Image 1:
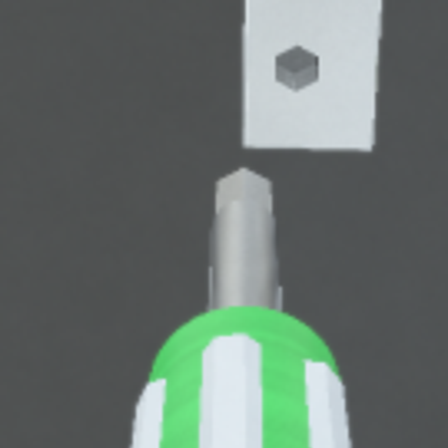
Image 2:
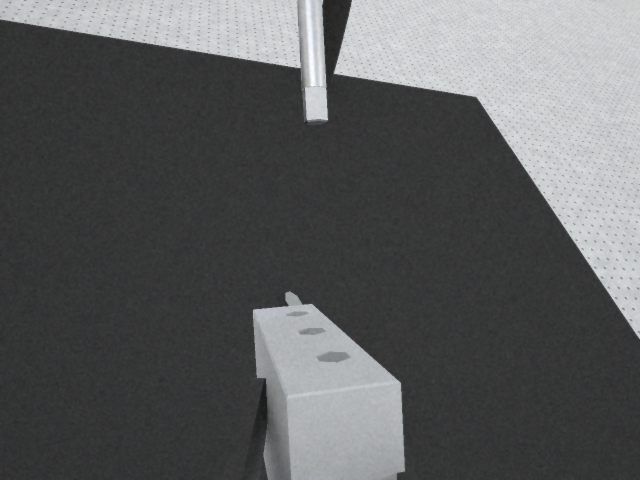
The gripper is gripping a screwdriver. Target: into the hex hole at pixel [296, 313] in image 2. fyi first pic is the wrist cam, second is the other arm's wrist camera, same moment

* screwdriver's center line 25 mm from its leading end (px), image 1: [244, 288]
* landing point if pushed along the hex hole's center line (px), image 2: [326, 313]
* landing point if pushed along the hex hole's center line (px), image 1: [243, 46]
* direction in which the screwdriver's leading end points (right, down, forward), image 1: [-0.01, -0.30, 0.95]
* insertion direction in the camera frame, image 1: [-0.01, -0.30, 0.95]
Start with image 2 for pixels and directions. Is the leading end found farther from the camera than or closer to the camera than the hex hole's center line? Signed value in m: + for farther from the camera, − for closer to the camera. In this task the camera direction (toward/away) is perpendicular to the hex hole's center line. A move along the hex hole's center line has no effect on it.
-0.0018
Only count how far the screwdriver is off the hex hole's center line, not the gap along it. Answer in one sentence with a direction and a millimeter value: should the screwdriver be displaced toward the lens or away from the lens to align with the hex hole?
It should be displaced 1.8 mm away from the lens.
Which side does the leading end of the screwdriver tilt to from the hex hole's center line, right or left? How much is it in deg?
0.0 deg
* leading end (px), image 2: [315, 123]
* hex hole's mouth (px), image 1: [296, 68]
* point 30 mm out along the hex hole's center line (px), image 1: [304, 137]
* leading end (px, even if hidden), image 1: [243, 194]
